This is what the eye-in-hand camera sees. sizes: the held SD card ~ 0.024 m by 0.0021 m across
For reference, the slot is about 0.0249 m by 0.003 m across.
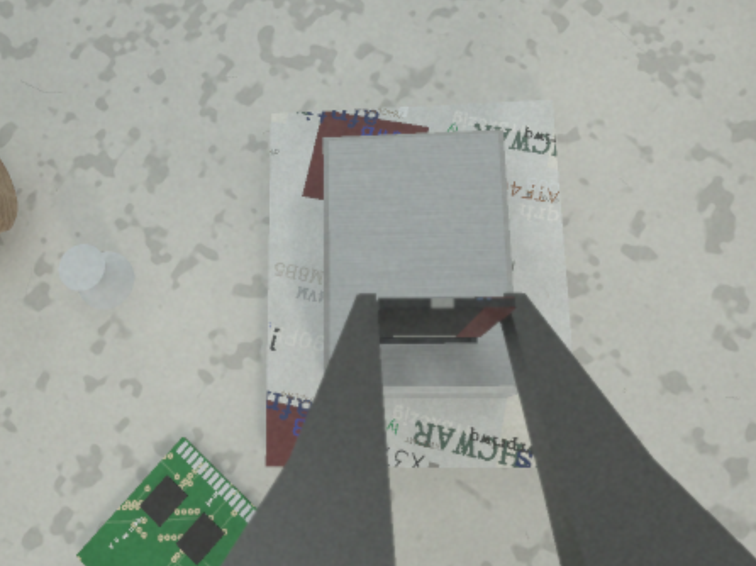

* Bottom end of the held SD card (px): (425, 332)
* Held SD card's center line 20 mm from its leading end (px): (437, 315)
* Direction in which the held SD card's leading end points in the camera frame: [0.03, 0.24, 0.97]
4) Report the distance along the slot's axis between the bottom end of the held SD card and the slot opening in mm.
Hard to tell when looking along the axis: probably 6 to 23 mm. A side view would help.
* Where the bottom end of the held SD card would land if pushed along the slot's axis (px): (423, 338)
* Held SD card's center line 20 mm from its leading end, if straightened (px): (429, 317)
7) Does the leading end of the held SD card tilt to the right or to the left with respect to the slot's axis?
Left
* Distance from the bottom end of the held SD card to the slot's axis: 0.4 mm
